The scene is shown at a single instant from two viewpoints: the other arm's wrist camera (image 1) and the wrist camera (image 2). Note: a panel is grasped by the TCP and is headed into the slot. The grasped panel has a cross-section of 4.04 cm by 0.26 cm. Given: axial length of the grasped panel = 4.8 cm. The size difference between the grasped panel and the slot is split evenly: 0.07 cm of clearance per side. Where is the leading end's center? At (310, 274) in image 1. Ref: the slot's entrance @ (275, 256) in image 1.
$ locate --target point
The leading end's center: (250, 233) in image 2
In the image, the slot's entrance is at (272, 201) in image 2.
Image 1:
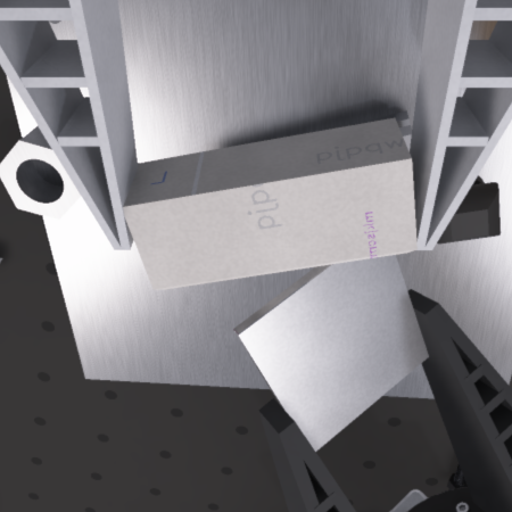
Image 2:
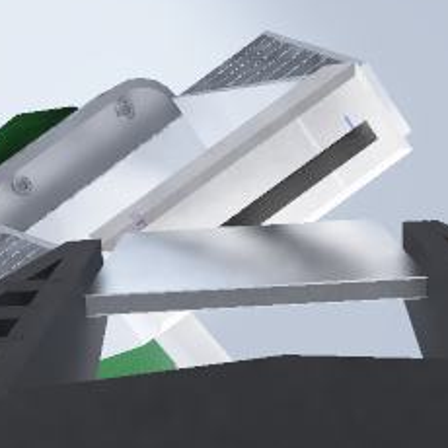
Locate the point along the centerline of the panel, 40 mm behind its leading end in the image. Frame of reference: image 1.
(361, 383)

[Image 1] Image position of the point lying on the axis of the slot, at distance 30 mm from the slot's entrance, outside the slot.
(298, 356)

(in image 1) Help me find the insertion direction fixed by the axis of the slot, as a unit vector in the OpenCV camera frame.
[-0.19, -0.79, -0.58]

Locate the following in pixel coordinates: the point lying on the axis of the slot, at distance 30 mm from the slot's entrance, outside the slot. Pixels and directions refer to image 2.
(320, 219)

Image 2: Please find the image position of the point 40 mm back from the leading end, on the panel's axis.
(254, 283)

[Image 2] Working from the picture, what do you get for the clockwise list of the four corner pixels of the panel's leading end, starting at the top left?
(125, 232), (375, 218), (375, 234), (126, 248)

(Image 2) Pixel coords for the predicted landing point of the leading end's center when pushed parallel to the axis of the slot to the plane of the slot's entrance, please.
(243, 229)

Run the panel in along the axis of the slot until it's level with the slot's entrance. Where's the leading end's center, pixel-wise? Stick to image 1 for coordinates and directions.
(307, 254)

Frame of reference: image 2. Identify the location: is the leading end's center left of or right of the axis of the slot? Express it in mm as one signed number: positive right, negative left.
-4.9

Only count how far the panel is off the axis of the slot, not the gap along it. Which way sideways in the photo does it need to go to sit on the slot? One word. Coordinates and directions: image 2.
right

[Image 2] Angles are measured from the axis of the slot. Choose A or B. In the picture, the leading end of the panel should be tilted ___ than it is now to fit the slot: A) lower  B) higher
A

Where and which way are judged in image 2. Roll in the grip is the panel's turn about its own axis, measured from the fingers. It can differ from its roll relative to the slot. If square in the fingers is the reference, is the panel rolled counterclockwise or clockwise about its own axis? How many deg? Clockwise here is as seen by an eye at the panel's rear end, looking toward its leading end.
0°

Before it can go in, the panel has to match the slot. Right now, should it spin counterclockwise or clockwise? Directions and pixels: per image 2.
counterclockwise

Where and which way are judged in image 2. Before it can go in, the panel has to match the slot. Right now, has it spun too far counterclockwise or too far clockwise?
clockwise

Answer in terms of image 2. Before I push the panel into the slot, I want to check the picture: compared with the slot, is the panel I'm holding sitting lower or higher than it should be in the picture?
lower

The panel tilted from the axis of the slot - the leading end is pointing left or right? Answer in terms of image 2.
Right

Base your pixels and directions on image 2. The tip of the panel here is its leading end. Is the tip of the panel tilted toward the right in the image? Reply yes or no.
yes

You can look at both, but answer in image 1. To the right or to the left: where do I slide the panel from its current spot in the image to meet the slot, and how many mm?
To the left, 6.6 mm

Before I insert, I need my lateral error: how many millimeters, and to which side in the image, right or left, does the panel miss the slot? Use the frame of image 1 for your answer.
6.6 mm, right
